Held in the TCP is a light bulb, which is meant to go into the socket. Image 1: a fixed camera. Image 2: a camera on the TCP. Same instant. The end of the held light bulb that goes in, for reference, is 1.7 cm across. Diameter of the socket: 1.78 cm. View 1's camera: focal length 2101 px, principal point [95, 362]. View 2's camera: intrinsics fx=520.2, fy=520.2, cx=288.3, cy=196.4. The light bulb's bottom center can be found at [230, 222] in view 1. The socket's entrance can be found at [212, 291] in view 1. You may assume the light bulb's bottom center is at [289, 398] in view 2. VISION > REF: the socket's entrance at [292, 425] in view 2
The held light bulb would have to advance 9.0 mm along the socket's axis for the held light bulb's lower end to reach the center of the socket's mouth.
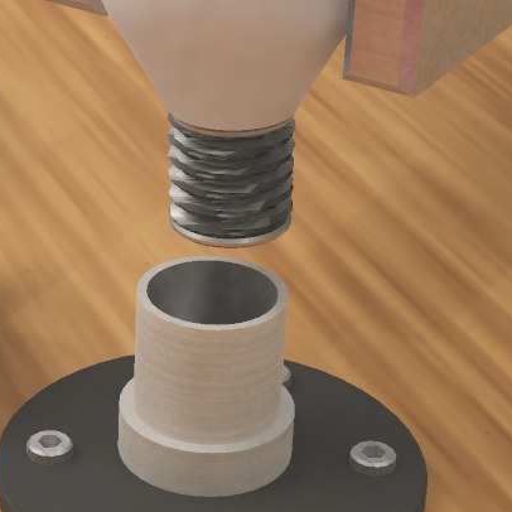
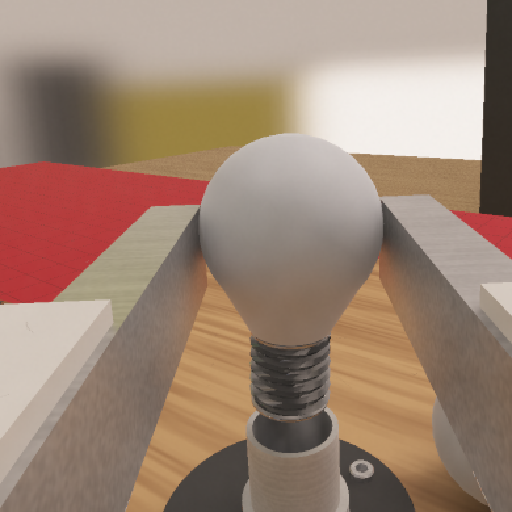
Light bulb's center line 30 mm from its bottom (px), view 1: [233, 9]
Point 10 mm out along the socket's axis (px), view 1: [215, 226]
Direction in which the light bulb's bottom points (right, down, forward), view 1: [0.02, 0.87, 0.49]
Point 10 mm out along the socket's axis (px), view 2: [290, 384]
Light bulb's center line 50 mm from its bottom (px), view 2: [291, 164]
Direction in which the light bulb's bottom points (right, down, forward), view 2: [-0.01, 0.97, 0.22]
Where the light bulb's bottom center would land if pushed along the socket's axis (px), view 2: [291, 436]
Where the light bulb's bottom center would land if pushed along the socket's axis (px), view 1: [227, 281]
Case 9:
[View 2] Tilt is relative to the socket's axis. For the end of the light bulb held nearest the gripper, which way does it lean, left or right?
right
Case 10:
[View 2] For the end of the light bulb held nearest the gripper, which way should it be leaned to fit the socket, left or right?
left
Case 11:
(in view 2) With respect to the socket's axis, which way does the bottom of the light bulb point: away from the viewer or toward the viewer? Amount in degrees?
Away, 0.6°
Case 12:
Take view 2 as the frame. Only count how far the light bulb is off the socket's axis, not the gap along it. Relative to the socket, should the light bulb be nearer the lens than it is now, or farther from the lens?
Farther
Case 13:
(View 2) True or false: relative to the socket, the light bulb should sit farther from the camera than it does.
True
